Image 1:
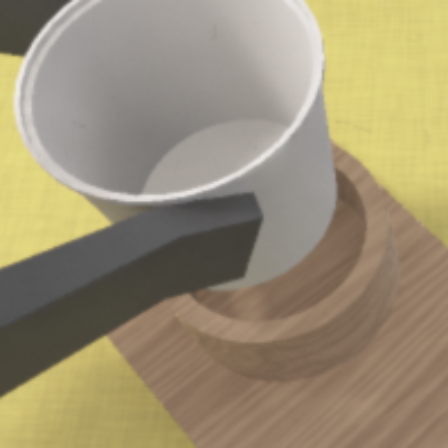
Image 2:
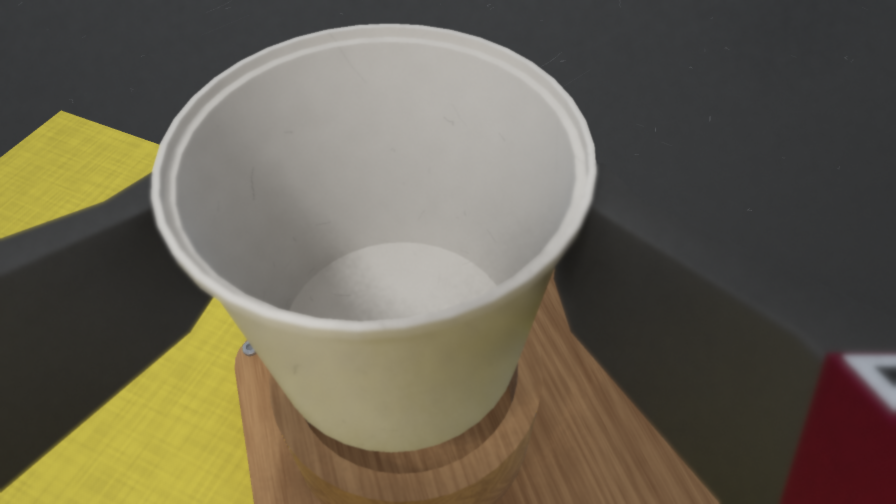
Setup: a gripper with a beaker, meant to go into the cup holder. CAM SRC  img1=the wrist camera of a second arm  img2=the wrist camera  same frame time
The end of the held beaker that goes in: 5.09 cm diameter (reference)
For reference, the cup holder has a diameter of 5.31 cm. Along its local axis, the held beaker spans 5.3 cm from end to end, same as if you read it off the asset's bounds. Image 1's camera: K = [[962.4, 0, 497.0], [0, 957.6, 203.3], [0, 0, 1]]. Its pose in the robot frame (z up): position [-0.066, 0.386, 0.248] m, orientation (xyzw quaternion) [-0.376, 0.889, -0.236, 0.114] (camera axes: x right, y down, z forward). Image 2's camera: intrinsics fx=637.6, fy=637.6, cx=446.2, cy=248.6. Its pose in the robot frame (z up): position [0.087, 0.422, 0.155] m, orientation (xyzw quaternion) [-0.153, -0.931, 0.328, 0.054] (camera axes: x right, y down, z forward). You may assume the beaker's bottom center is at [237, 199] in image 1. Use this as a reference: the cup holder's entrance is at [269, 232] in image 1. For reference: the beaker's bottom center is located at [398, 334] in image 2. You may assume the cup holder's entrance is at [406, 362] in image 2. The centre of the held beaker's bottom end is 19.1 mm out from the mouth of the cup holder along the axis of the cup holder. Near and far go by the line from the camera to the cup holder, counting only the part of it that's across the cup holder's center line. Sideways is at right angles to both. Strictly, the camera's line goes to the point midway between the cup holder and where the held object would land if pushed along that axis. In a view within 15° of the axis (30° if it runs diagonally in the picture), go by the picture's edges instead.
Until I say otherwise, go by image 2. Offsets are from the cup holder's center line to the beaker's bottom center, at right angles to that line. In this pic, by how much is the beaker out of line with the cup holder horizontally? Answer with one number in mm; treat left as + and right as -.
+1.2 mm
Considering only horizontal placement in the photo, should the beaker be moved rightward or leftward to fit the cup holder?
It should be moved rightward.
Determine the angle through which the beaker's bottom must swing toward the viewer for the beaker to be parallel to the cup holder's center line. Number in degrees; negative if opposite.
0
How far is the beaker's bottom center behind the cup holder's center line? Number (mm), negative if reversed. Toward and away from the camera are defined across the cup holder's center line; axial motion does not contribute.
-3.7
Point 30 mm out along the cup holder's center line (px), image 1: [241, 173]
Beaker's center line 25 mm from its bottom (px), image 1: [209, 145]
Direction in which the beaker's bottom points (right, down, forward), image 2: [0.00, 0.63, 0.78]
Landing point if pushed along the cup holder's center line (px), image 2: [403, 377]
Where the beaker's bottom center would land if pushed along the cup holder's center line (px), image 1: [255, 235]
